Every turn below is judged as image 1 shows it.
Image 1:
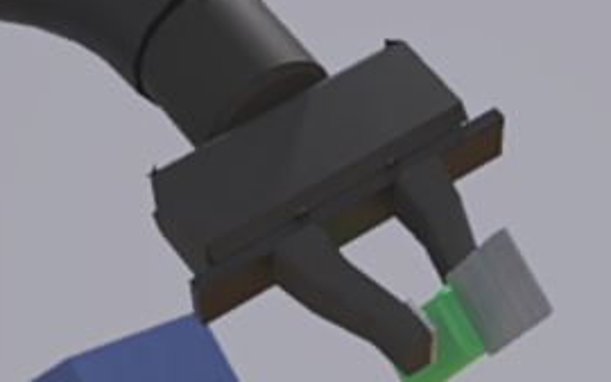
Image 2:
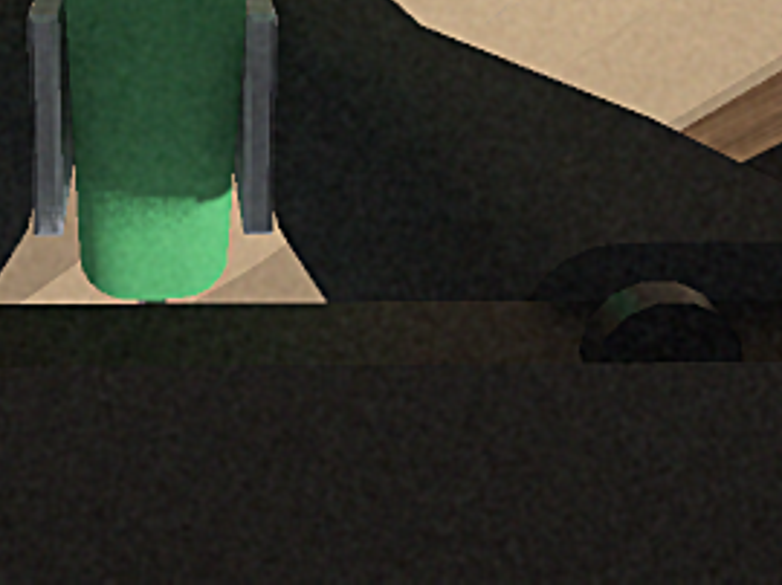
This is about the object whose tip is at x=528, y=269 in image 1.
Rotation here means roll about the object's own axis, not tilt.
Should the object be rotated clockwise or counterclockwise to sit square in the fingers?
Counterclockwise
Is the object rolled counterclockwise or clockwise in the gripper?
Clockwise
